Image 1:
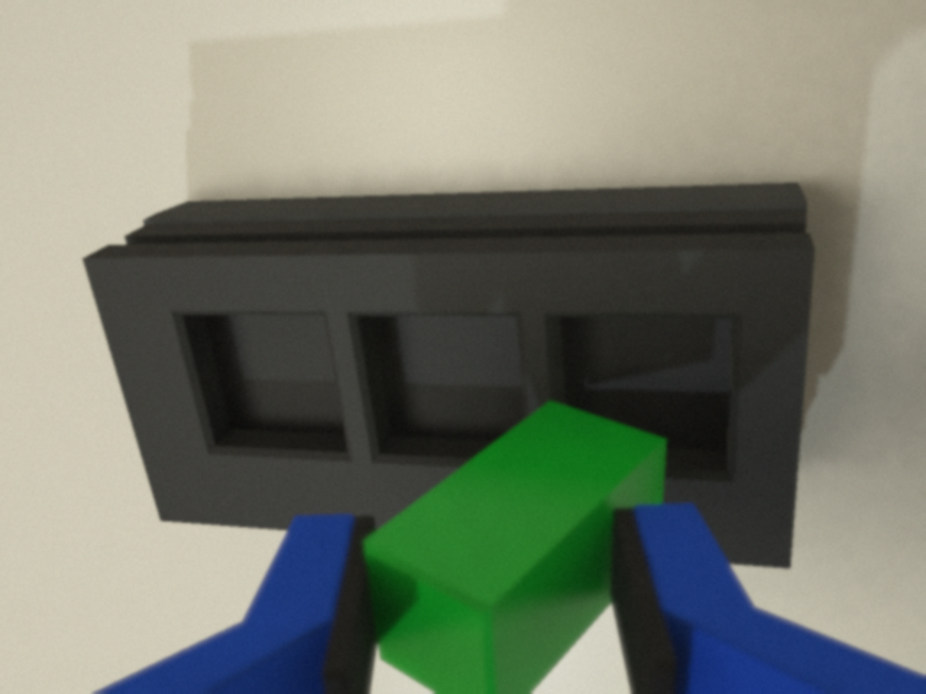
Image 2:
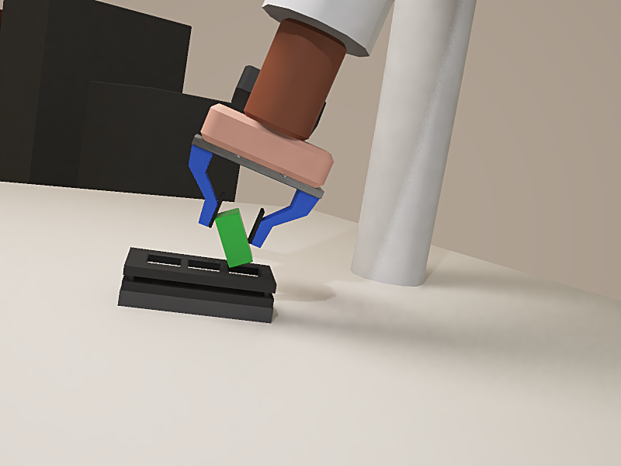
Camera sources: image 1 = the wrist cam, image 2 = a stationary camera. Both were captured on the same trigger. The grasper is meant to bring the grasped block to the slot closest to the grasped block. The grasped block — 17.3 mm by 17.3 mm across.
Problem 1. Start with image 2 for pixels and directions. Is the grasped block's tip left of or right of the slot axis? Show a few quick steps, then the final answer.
Leading end at (241, 261), slot at (244, 269)
Gap along the axis ≈ 7.6 mm
Pushed straight in, it lands at (239, 271)
Its miss has a component of 4.6 px left
Scale that way ≈ 1.39 px/mm
Offset = 4.6 / 1.39 = 3.3 mm
Answer: Left

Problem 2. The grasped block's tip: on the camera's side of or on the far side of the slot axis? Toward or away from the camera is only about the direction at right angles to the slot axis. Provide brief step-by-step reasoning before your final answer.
Image 2: leading end at (241, 261), slot at (244, 269)
Image 1: leading end at (607, 471), slot at (641, 398)
Let g be the gap along the axis, d the offset away from image 2's camera, and s the offset to the right in image 2
s ≈ -3.3 mm
In image 2 it looks 5.3 mm out along the axis: 0.96 g + 0.27 d = 5.3
In image 1 it looks 10.4 mm out along the axis: 0.48 g - 0.88 d - 0.02 s = 10.4
Solving: g = 7.7 mm, d = -7.6 mm
Answer: Camera's side

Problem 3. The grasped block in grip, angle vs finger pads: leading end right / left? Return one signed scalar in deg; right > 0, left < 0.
+39

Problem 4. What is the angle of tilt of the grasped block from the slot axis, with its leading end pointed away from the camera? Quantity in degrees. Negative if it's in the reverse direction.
+3

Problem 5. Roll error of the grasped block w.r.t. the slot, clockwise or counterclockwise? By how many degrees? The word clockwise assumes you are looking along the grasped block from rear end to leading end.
3 degrees clockwise

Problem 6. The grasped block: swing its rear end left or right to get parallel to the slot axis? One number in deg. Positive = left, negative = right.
-25

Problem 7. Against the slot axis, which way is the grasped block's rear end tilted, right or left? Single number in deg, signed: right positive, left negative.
-25

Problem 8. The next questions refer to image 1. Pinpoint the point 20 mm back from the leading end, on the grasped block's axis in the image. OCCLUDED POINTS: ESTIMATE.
(520, 551)

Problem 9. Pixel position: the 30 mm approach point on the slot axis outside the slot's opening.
(622, 530)

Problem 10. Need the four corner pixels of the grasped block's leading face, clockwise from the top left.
(557, 404), (663, 439), (657, 539), (558, 499)

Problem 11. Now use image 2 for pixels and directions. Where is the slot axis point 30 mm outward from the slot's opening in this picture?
(251, 230)

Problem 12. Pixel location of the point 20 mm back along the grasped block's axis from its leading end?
(233, 235)

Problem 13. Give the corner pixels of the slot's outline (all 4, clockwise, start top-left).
(227, 263), (258, 267), (261, 276), (229, 272)

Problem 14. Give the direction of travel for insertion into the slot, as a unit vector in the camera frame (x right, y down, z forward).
[-0.18, 0.96, 0.20]

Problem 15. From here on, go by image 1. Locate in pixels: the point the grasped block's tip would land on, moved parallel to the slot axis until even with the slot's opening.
(612, 442)

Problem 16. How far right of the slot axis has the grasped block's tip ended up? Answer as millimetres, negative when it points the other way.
-2.9

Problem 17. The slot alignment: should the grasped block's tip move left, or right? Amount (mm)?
2.9 mm right
